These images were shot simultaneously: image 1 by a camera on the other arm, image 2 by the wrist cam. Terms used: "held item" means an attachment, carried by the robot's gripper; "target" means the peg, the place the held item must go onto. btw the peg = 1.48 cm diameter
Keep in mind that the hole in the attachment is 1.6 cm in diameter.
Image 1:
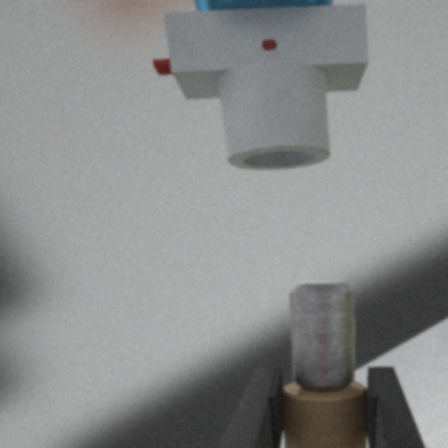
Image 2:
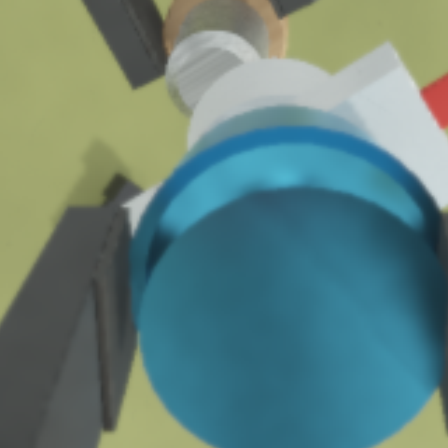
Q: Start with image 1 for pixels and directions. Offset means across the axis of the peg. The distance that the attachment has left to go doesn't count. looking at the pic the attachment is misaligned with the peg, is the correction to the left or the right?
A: to the right
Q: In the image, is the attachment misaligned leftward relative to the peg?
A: Yes
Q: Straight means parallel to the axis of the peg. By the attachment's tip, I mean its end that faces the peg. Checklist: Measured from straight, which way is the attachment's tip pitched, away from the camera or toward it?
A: The tip is pitched 2° toward the camera.
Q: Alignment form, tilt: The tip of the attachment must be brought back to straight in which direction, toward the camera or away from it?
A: The tip must be brought back 2° away from the camera.
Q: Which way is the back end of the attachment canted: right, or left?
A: It's canted left.
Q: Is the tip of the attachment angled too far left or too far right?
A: Too far right
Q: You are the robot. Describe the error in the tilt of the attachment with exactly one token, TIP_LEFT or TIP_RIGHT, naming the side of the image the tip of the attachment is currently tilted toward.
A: TIP_RIGHT
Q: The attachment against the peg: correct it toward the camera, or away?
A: toward the camera
